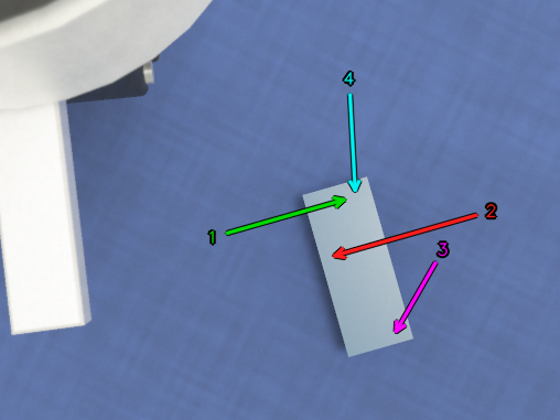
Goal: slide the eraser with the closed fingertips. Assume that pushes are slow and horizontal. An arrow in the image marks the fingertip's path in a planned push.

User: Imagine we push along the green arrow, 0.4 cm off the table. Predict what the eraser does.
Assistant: It slides, and turns clockwise by about 40° (seen from above).

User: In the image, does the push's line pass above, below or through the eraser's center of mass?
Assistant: Above it

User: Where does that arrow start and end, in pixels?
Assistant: From (227, 233) to (343, 199)
